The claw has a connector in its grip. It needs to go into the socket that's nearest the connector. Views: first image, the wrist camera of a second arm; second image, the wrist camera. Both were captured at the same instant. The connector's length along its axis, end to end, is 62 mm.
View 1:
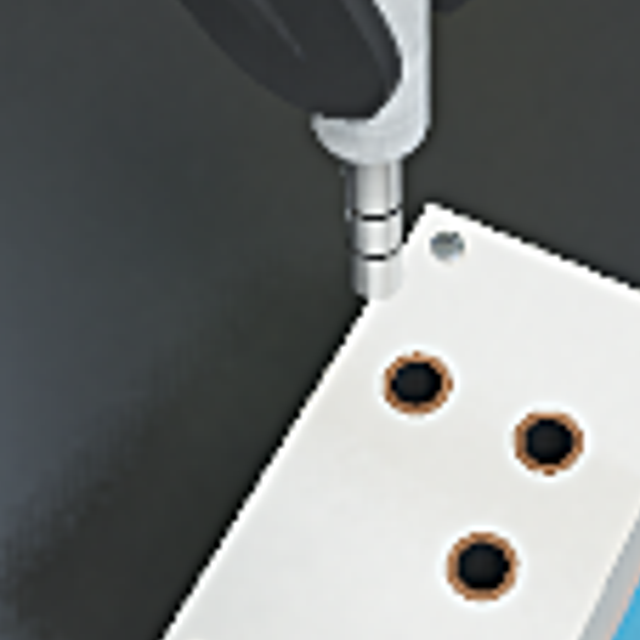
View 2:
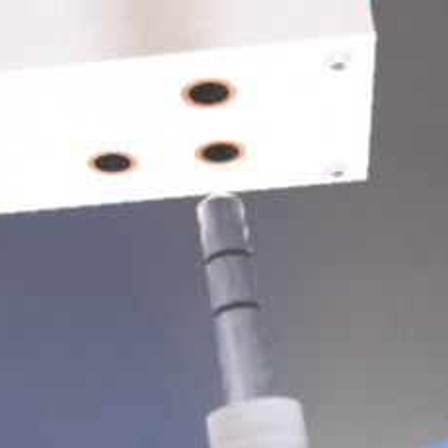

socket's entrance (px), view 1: (416, 383)
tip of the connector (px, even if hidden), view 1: (377, 283)
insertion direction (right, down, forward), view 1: [-0.02, 0.45, 0.89]
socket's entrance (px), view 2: (208, 93)
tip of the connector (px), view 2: (218, 200)
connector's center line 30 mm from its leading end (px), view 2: (253, 412)
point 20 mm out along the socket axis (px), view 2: (215, 206)
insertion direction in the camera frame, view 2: [-0.04, -0.83, 0.56]
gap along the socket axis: 21.3 mm
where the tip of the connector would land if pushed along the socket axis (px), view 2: (211, 77)
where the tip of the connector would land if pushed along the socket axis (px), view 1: (389, 365)

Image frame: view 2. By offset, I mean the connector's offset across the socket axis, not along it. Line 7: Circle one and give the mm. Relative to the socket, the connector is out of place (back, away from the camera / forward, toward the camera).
Forward, toward the camera, 4.6 mm

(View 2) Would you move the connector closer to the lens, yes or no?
No

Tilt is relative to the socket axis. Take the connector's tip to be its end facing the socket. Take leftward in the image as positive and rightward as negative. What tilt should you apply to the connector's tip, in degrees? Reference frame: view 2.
-5°

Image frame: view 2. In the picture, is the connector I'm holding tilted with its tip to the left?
Yes

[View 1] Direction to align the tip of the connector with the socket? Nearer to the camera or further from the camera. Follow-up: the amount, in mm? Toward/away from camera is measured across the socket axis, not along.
nearer, 3.3 mm

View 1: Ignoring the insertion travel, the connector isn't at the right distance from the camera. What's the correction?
Bring it closer to the camera.

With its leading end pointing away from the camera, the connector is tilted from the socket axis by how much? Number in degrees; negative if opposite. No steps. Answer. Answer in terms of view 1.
-4

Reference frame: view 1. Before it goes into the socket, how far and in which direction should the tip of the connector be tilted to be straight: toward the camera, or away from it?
4° away from the camera
